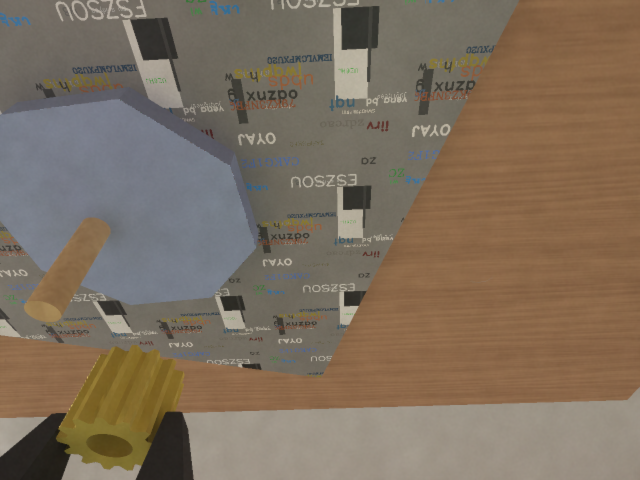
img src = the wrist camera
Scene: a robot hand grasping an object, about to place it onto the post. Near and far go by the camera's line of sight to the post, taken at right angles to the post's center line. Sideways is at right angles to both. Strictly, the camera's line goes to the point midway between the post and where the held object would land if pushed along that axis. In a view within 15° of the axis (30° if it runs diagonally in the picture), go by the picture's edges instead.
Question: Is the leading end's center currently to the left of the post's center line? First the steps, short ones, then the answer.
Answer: Leading end at (141, 373), post at (42, 311)
Gap along the axis ≈ 14.0 mm
Pushed straight on, it lands at (155, 334)
Its miss has a component of 112.2 px to the right
Scale that way ≈ 3.39 px/mm
Offset = 112.2 / 3.39 = 33.1 mm
Answer: no
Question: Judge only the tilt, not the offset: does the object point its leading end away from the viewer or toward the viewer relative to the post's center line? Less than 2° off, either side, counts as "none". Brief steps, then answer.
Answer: If it were straight, the object would be seen about 62° from end-on
It's seen about 57° from end-on
Its back end leans 62 - 57 = 5° toward the viewer, so its leading end points away from the viewer
Answer: away
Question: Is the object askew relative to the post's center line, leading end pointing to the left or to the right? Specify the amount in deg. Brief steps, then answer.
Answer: Leading end at (141, 373)
20 mm back along its center line: (113, 437)
If it were straight, that would be at (117, 441)
The difference has a component of 6.0 px to the left
At about 3.94 px/mm, that's 6.0 / 3.94 = 1.5 mm
Its back end leans asin(1.5 / 20) = 4° that way, so its leading end points to the right
Answer: 4° right
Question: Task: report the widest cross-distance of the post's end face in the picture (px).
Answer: 39
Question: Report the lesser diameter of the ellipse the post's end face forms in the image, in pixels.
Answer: 19
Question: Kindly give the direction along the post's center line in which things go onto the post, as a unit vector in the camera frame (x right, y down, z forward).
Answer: [-0.01, -0.66, 0.75]
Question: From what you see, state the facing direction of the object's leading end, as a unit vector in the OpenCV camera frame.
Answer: [0.01, -0.57, 0.82]
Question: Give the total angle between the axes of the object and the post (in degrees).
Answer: 7
